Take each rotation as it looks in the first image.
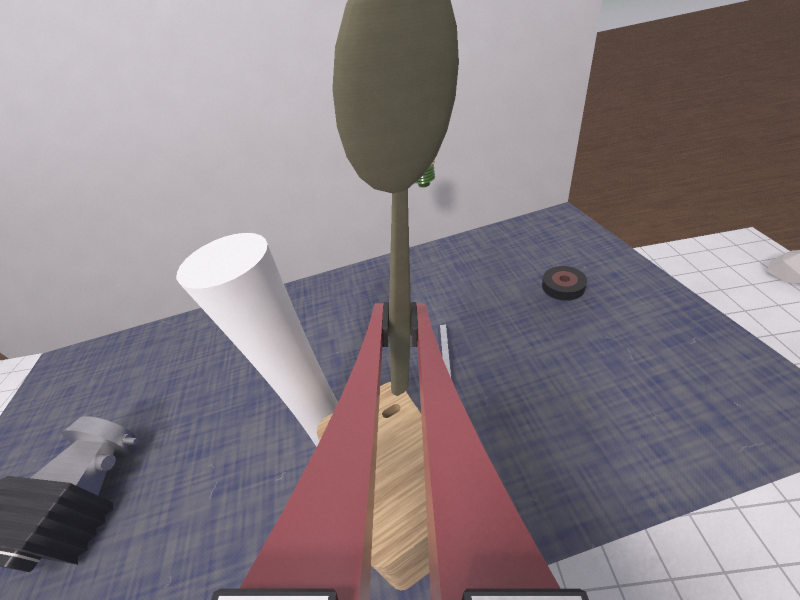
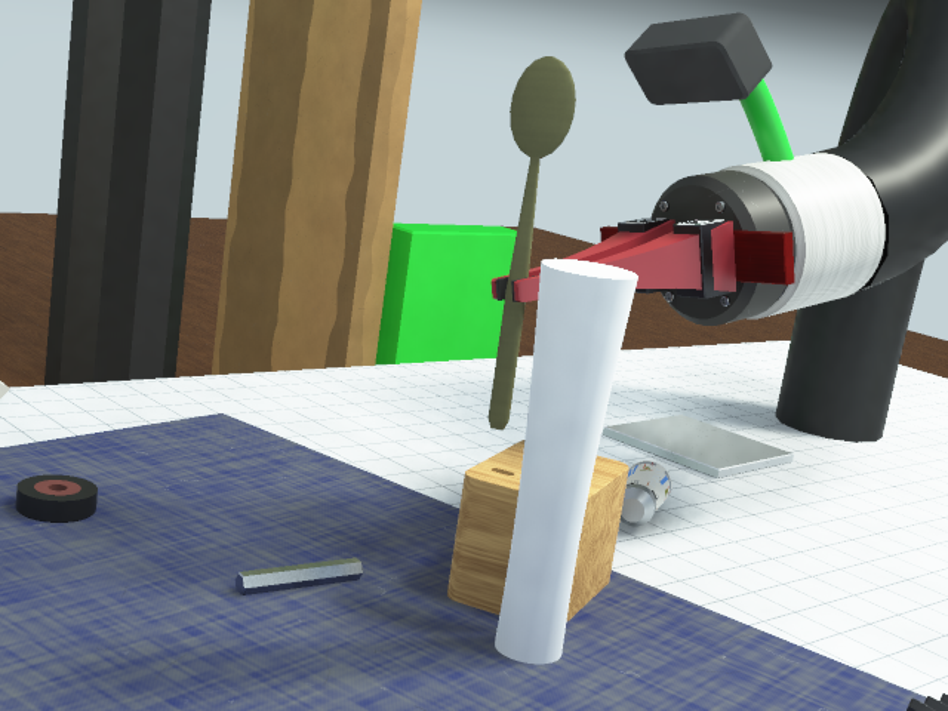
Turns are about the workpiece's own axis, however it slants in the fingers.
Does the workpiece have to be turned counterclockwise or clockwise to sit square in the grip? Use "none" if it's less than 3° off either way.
clockwise
